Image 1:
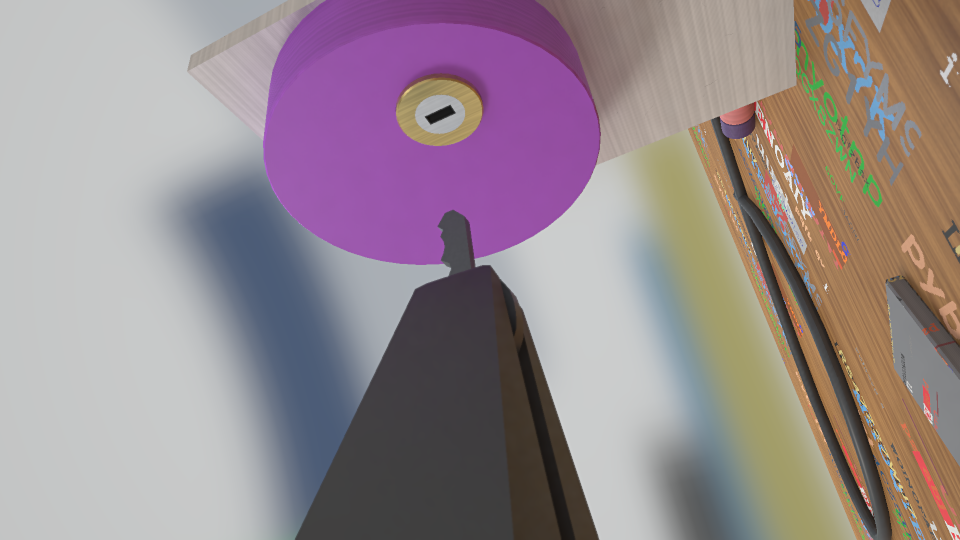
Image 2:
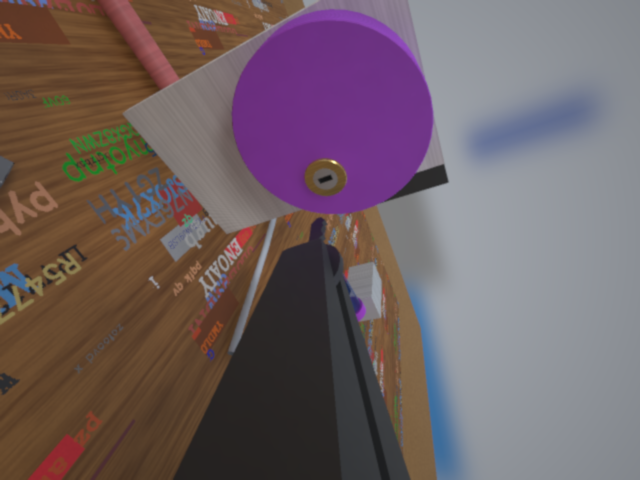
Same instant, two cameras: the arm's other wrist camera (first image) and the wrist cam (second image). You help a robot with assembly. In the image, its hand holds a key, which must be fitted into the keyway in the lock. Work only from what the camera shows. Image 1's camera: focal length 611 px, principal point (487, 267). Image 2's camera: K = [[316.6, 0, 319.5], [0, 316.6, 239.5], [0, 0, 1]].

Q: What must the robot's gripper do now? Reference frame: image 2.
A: It's lined up and straight, so guide it straight in.
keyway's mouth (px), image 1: (440, 114)
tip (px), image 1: (451, 214)
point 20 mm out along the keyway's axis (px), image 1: (447, 170)
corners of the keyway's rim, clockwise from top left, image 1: (424, 116), (450, 104), (456, 113), (430, 124)
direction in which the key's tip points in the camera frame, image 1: [-0.12, -0.81, 0.57]
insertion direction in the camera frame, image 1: [-0.13, -0.82, 0.56]
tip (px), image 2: (320, 219)
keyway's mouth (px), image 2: (325, 179)
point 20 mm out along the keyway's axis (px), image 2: (322, 201)
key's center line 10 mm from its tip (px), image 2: (318, 234)
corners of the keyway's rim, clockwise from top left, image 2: (317, 179), (330, 174), (333, 179), (320, 183)
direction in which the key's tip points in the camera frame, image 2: [0.08, -0.69, 0.72]
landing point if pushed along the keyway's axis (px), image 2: (325, 178)
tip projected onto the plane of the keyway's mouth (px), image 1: (439, 115)

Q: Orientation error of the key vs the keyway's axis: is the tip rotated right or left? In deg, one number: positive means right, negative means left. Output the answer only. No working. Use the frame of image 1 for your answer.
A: 0
